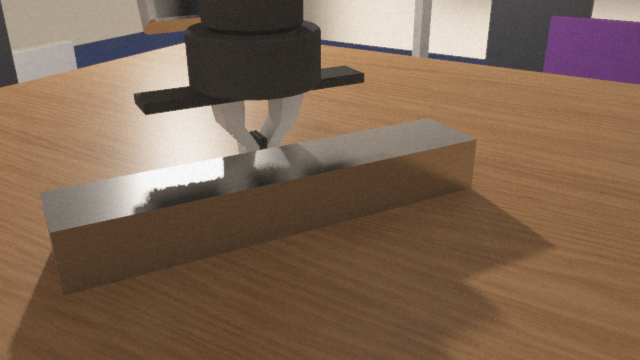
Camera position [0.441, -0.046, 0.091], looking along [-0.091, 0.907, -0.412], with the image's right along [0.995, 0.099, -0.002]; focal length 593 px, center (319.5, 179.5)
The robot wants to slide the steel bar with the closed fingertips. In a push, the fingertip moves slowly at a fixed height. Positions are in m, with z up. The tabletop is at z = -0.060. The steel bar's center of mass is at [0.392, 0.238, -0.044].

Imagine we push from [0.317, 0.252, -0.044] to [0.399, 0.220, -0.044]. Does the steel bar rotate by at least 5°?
Yes
